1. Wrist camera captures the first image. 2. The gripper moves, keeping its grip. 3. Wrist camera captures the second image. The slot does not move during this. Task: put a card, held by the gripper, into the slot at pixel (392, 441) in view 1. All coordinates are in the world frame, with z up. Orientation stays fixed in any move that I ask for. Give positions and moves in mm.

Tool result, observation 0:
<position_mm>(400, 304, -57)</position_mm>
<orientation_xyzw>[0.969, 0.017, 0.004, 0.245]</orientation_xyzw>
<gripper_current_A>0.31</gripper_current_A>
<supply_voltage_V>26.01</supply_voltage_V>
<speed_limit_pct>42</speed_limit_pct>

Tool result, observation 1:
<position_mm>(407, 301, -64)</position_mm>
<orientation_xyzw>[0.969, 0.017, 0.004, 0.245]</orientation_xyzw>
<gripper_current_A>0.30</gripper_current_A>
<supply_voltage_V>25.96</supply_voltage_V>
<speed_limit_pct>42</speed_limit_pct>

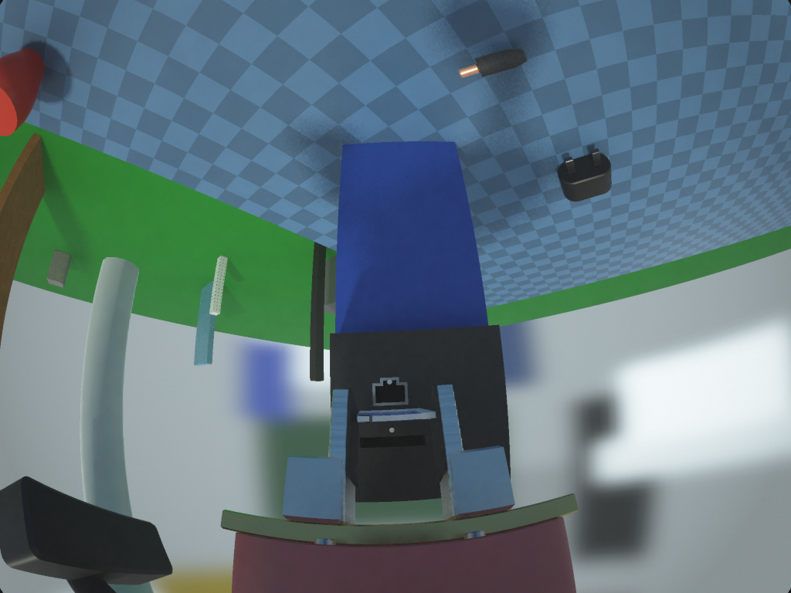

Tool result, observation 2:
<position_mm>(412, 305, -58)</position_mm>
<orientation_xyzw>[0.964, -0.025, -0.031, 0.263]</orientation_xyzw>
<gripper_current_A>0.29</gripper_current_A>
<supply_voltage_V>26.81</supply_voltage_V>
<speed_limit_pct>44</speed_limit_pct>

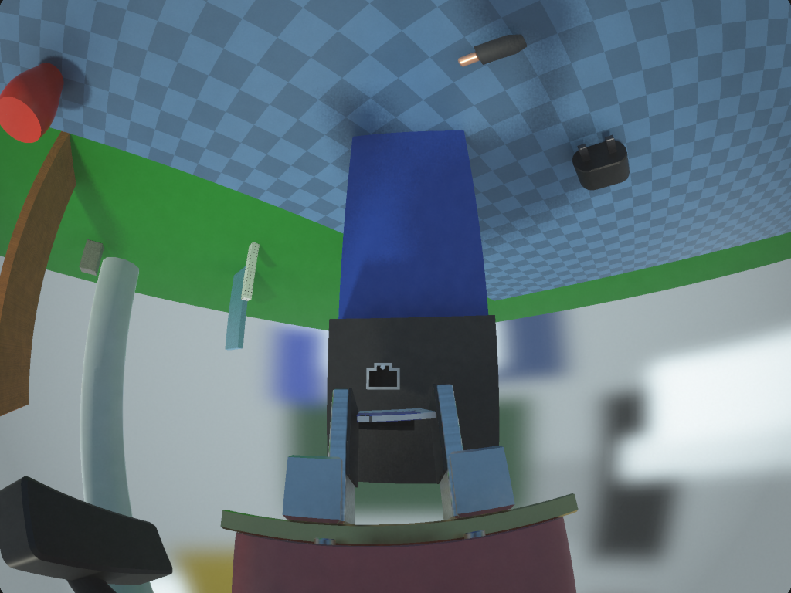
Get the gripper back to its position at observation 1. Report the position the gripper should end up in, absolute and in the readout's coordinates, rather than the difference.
(407, 301, -64)
